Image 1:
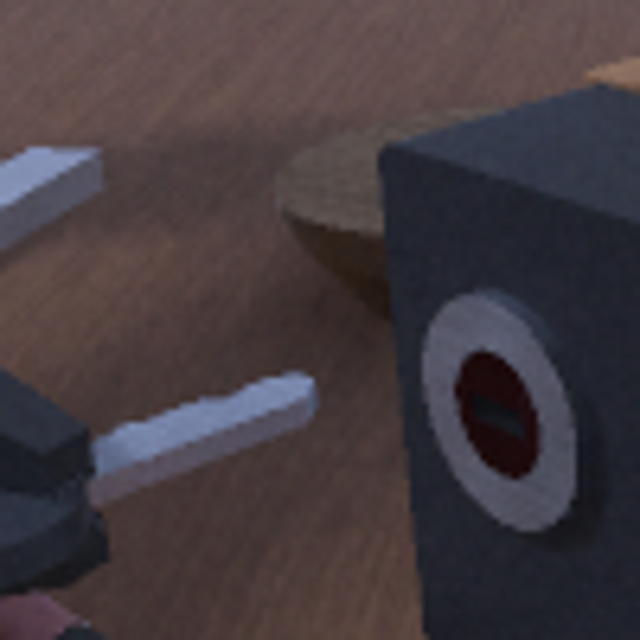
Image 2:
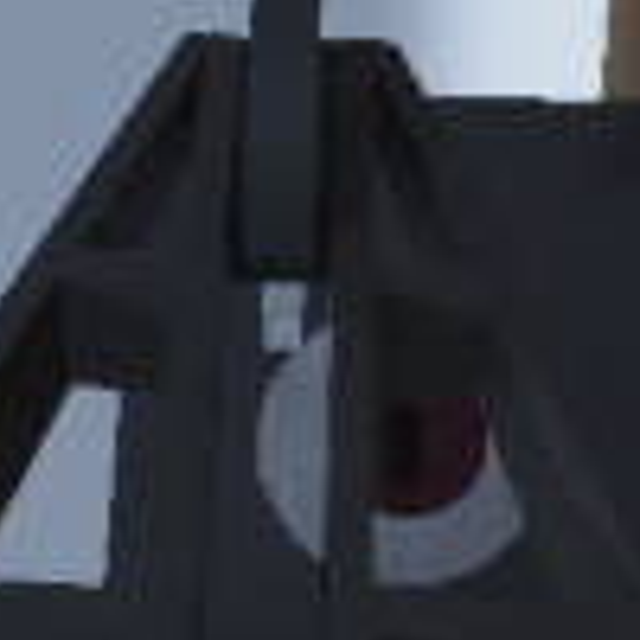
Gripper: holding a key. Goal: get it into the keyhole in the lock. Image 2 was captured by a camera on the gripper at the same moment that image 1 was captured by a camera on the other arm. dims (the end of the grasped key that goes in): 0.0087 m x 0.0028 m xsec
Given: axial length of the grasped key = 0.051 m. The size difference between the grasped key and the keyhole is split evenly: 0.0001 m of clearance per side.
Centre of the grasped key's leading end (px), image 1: (308, 389)
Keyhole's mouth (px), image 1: (497, 414)
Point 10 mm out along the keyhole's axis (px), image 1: (423, 443)
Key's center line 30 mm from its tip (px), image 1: (48, 488)
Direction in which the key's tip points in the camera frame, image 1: [0.73, -0.37, 0.57]
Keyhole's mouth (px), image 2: (406, 441)
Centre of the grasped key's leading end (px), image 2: (284, 330)
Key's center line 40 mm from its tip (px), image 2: (286, 75)
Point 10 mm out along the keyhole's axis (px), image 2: (414, 404)
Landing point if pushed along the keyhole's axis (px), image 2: (282, 428)
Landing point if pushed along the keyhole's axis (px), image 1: (495, 320)
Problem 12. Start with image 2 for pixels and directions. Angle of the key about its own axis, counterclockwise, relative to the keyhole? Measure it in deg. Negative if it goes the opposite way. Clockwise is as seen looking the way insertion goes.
0
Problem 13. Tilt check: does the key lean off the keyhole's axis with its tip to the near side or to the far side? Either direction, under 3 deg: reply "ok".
ok
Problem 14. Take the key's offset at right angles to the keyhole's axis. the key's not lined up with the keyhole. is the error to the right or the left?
to the left
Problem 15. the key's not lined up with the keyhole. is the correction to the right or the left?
to the right
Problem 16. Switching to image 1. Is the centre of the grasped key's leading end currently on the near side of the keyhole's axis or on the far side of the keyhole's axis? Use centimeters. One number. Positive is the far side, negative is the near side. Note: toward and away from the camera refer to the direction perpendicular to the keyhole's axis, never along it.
-0.59
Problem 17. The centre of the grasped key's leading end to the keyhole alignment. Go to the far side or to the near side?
Far side
